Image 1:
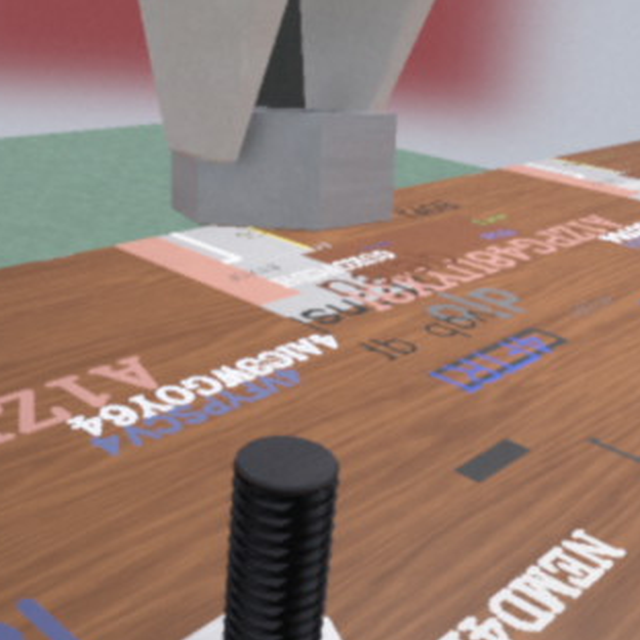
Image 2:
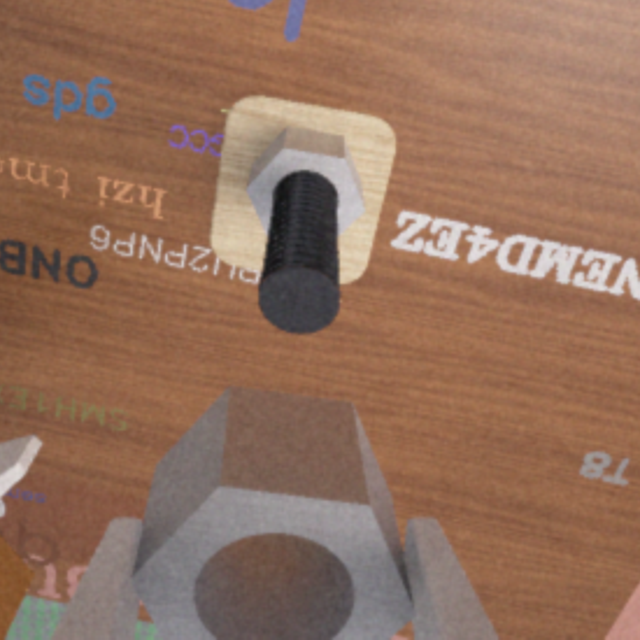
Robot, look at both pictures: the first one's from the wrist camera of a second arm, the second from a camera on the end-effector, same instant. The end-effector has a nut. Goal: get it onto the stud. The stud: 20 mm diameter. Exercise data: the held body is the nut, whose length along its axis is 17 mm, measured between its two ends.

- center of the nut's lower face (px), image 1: (279, 215)
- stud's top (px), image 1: (287, 459)
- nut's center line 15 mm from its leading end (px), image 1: (281, 122)
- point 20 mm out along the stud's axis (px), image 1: (295, 359)
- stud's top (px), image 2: (298, 303)
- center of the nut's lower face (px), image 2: (274, 478)
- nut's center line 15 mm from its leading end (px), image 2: (274, 580)
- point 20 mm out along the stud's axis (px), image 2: (294, 371)
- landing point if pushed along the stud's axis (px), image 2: (290, 286)
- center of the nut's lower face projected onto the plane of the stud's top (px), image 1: (261, 455)
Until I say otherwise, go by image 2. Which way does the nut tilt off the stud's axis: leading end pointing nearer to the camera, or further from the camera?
further
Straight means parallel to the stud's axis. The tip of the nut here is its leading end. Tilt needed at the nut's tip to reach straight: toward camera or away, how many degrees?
Toward, 6°
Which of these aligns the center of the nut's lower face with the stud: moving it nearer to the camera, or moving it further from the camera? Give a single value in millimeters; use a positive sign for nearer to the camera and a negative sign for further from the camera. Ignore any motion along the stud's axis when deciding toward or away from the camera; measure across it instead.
-4.3
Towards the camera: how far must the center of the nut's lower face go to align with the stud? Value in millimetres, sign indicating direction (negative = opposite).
-4.3
